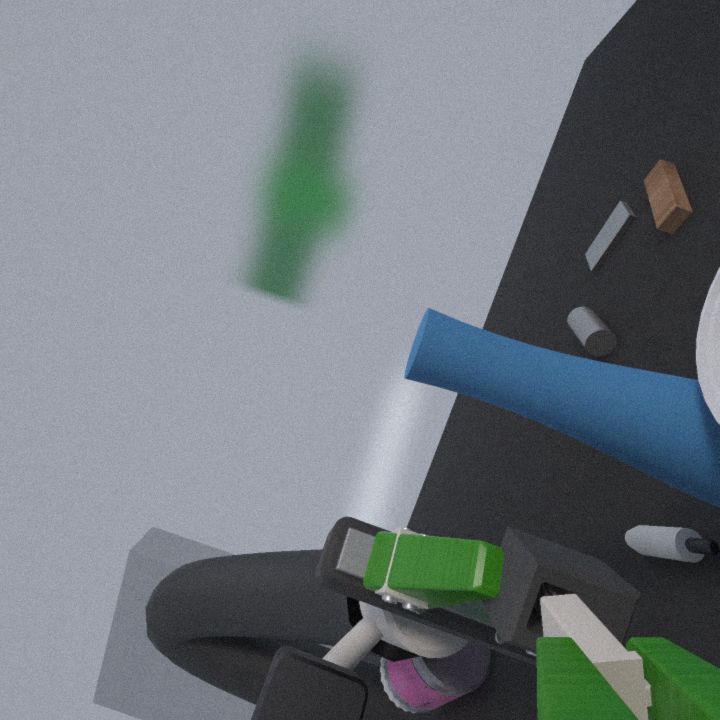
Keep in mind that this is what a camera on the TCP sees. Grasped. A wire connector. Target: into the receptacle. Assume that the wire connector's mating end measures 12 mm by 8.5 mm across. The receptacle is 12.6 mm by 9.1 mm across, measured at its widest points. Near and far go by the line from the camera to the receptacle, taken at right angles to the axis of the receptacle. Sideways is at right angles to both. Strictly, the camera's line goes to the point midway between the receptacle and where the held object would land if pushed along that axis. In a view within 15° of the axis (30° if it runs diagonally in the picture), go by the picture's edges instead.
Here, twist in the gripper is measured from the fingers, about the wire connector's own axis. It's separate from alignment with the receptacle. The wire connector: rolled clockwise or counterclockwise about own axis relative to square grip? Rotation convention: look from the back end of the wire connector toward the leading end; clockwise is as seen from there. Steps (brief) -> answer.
Across its leading end, its midline runs from (541, 622) to (579, 619)
Square in the fingers, that would run from (541, 621) to (579, 621)
So it's rolled about 5° counterclockwise
So: counterclockwise

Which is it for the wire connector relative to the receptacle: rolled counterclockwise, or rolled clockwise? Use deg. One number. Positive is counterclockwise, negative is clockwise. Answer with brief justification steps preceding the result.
Across its leading end, its midline runs from (541, 622) to (579, 619)
Matched to the receptacle, that would run from (542, 614) to (578, 627)
So it's rolled about 25° counterclockwise
So: 25

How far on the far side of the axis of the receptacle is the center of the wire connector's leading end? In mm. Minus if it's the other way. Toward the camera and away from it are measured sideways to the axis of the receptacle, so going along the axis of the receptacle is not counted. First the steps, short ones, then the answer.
Leading end at (560, 621), receptacle at (551, 611)
Gap along the axis ≈ 8.9 mm
Pushed straight in, it lands at (544, 599)
Its miss has a component of 13.3 px to the near side
Scale that way ≈ 4.11 px/mm
Offset = 13.3 / 4.11 = 3.2 mm
So: -3.2

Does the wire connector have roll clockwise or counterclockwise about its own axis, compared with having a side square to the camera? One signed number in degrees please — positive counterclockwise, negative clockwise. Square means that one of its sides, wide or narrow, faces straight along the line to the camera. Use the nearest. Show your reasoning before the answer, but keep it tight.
Across its leading end, its midline runs from (541, 622) to (579, 619)
Square to the camera, that would run from (545, 632) to (575, 609)
So it's rolled about 32° clockwise
So: -32
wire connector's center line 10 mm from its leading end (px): (582, 650)
